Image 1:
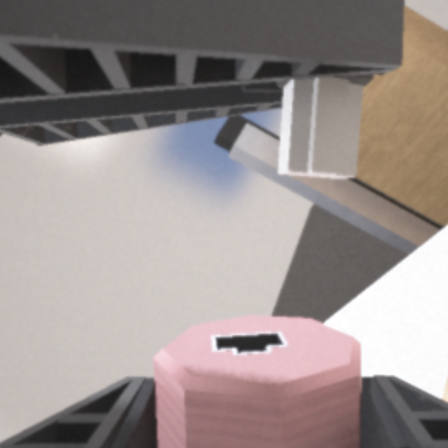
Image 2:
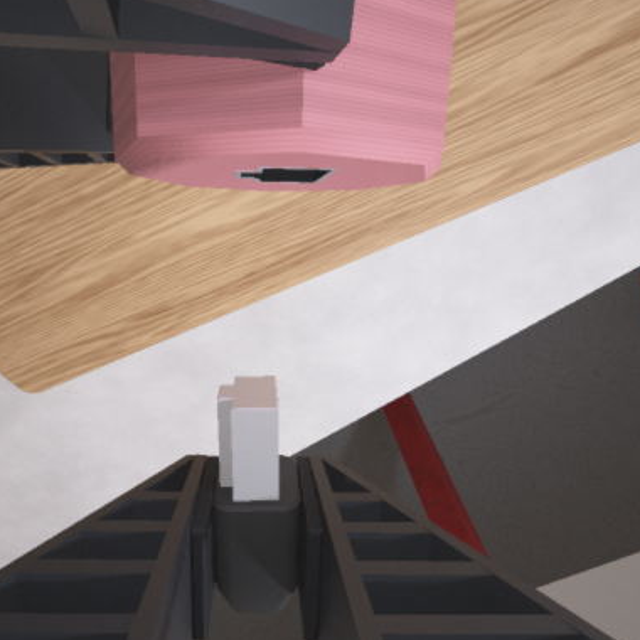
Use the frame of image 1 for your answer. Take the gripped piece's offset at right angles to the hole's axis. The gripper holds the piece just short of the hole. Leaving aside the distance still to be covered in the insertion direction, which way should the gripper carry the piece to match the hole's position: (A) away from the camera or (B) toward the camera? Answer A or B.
A
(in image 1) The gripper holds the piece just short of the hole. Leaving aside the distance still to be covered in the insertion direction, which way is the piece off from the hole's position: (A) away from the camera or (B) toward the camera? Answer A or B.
B
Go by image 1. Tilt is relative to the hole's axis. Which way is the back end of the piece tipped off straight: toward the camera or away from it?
The back end is tipped away from the camera.
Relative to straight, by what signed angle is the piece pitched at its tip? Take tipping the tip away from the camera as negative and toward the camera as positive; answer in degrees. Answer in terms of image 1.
+2.4°
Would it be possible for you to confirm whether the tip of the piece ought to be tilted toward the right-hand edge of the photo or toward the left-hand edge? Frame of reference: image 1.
It ought to be tilted toward the right-hand edge.
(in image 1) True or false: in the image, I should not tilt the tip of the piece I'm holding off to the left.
True
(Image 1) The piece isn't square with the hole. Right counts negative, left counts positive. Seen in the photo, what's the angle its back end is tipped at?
-4.6°
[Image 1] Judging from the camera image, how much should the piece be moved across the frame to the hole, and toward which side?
12.0 mm toward the left
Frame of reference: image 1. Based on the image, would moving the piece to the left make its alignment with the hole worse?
No
